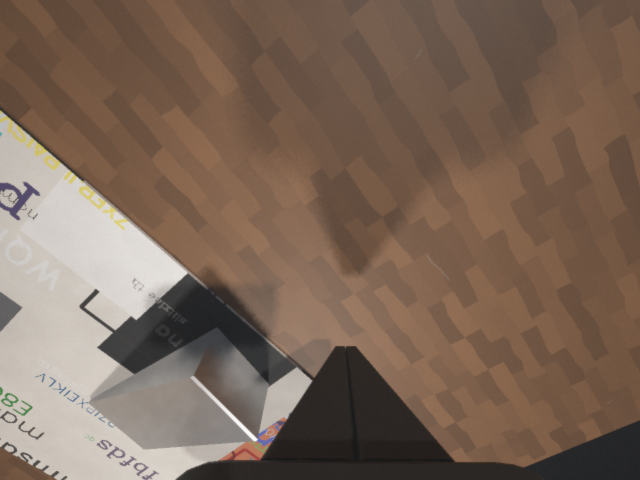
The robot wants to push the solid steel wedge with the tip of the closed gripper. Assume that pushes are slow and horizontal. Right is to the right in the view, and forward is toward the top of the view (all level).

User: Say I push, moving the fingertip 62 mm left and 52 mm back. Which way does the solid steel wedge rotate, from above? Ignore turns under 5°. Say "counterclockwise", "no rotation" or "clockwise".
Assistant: clockwise

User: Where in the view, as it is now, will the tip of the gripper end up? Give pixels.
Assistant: (231, 429)

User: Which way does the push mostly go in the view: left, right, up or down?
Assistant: left

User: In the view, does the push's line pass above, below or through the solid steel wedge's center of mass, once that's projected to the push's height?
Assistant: Below it
